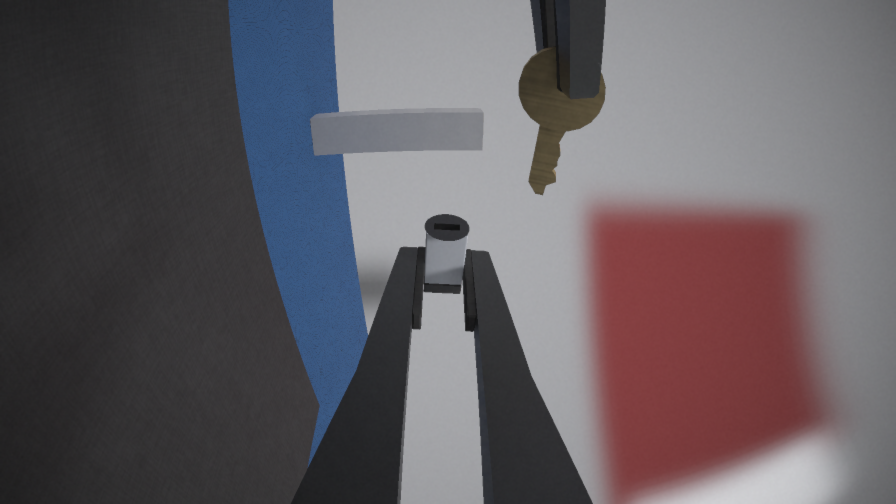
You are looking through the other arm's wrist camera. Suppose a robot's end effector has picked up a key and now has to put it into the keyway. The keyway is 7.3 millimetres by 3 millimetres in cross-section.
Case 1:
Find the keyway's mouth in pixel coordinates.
[447, 227]
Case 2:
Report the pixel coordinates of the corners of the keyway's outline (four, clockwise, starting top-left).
[434, 223], [459, 224], [460, 230], [434, 229]
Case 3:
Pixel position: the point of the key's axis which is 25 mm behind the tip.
[559, 100]
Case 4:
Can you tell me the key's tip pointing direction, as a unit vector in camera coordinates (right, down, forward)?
[-0.07, 0.75, 0.65]
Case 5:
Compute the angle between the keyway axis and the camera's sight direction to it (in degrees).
54°
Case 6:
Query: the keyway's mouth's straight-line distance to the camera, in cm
10.8 cm
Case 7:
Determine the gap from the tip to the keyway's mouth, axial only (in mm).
15.9 mm
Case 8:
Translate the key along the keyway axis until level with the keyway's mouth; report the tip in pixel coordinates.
[527, 240]
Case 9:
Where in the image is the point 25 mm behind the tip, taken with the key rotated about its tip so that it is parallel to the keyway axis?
[559, 100]
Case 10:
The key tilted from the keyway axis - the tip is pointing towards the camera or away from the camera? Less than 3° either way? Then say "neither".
neither
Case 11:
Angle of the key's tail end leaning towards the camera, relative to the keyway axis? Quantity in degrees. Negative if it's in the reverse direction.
1
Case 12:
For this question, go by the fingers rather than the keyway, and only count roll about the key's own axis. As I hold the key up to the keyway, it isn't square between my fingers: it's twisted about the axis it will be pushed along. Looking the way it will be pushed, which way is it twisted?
Clockwise
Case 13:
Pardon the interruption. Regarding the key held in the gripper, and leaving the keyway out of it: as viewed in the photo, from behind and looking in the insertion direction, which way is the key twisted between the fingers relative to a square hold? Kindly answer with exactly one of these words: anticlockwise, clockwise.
clockwise
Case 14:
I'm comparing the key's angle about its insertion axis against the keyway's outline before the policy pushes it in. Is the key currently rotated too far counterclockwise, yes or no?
No.
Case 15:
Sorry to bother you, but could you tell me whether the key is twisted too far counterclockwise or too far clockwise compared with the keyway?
Clockwise
